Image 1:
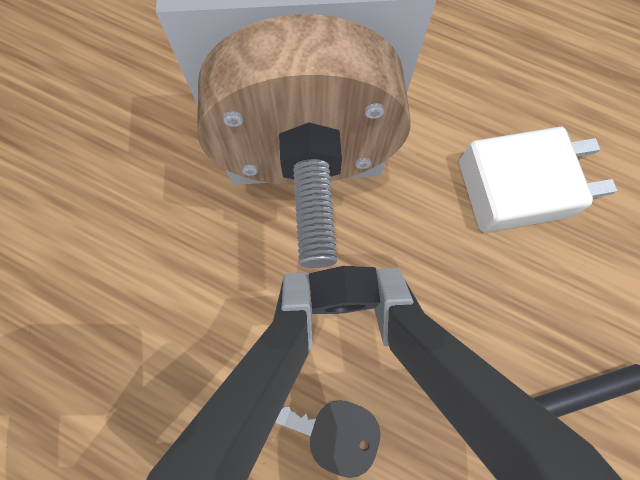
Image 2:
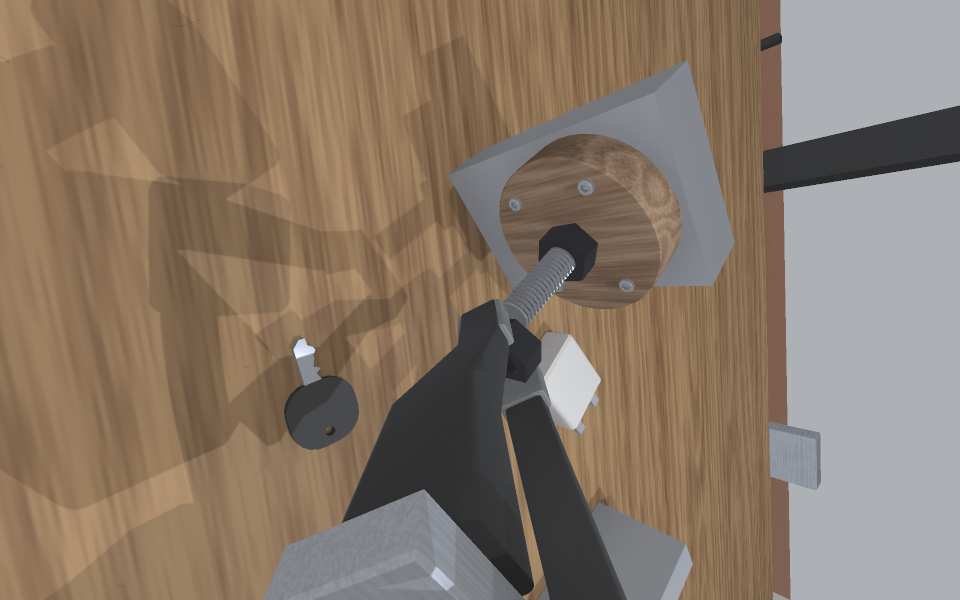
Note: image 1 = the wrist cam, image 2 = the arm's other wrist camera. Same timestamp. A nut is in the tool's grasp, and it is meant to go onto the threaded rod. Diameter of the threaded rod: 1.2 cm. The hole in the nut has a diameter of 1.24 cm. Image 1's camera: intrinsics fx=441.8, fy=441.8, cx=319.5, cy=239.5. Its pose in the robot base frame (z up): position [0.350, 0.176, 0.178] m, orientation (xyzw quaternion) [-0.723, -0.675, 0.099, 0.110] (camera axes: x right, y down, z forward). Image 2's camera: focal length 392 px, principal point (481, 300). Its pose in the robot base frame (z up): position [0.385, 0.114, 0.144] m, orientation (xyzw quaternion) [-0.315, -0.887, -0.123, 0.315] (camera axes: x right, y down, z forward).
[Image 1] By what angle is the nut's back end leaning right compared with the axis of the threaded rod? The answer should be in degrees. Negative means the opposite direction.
1
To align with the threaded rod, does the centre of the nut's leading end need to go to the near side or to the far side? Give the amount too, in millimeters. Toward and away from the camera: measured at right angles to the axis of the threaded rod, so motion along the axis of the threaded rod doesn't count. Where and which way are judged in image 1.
far side, 0.7 mm
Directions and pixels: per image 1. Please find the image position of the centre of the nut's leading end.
(341, 274)
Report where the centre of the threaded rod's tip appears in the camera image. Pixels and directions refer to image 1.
(318, 263)
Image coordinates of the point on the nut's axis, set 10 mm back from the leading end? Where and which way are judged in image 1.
(345, 307)
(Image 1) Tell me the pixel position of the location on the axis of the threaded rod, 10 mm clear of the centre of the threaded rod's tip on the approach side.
(320, 296)
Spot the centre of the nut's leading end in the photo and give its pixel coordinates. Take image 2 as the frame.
(517, 338)
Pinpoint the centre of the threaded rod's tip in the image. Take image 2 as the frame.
(513, 315)
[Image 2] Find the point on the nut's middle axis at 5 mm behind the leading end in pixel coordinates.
(509, 348)
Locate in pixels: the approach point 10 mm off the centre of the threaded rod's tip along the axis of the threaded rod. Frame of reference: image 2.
(495, 335)
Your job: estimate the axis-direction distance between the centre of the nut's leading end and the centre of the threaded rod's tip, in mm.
3.9 mm
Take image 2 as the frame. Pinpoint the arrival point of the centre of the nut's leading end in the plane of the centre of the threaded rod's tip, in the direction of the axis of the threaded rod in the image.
(523, 330)
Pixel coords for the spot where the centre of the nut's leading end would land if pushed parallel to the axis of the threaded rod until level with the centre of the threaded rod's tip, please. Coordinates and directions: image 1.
(340, 261)
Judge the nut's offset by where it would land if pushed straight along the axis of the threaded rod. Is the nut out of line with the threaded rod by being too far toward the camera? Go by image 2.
No
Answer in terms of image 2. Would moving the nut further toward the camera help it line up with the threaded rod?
Yes
